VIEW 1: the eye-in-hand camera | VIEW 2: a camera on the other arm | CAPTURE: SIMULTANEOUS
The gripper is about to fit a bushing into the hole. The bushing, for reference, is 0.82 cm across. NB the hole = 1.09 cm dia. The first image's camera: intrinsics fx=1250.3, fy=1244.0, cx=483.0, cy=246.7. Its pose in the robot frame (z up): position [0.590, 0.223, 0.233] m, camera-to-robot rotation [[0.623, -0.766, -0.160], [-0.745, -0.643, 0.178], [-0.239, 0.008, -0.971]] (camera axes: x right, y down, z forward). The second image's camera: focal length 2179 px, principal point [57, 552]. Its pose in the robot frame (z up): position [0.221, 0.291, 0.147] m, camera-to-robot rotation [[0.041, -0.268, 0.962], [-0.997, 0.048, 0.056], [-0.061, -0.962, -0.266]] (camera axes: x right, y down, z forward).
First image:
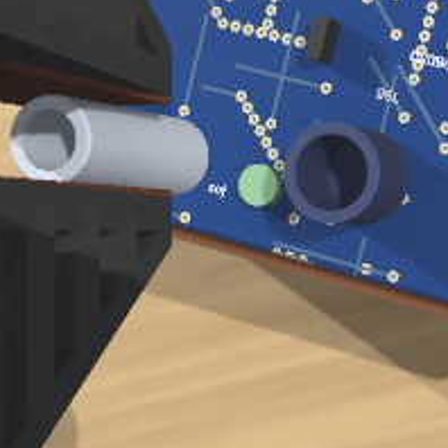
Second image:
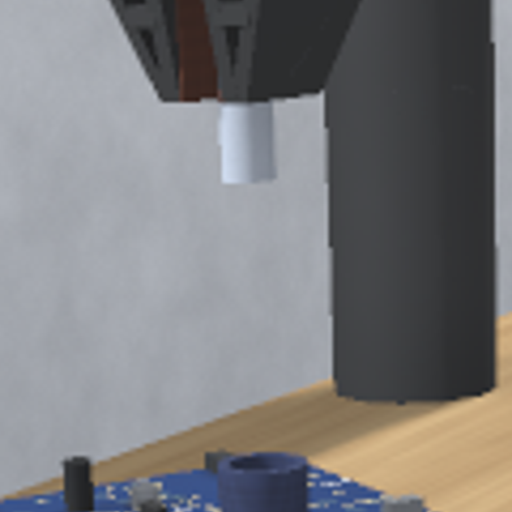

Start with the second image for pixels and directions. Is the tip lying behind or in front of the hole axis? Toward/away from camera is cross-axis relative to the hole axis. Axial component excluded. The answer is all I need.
in front
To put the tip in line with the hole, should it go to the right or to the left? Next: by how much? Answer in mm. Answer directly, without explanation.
0 mm
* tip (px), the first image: [173, 156]
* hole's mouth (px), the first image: [331, 172]
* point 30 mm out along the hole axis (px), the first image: [239, 159]
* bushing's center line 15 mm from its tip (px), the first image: [96, 146]
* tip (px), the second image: [249, 180]
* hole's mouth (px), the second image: [262, 462]
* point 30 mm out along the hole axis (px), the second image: [255, 273]
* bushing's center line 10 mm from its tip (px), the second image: [246, 113]
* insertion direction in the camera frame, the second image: [0.06, 0.96, 0.27]
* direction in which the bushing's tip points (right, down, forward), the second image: [0.07, 0.96, 0.27]
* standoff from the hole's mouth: 44 mm
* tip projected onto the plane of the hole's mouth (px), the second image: [260, 464]
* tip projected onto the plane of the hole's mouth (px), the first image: [324, 176]
